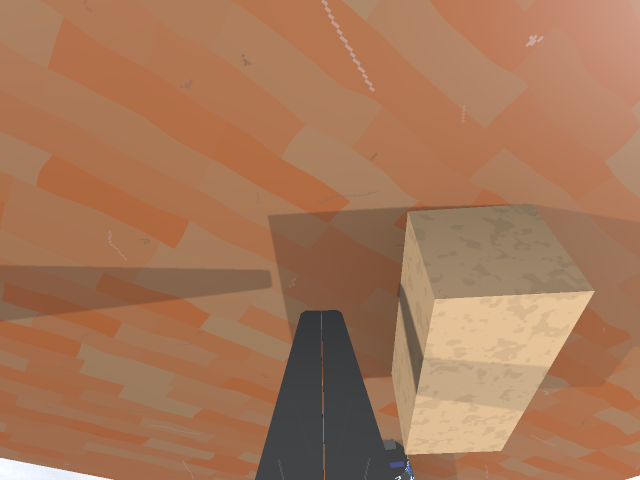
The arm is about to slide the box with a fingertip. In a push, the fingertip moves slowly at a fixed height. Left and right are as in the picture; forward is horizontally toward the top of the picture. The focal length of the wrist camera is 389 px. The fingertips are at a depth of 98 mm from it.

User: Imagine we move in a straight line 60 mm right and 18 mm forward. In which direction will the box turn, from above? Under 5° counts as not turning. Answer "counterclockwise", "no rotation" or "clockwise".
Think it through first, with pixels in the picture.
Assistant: The push goes from (321, 317) to (591, 263).
In the picture, it goes mostly right.
The center of mass is at (460, 345).
The push's line passes above the center of mass.
Pushing right, above the center of mass, turns it clockwise.
Answer: clockwise
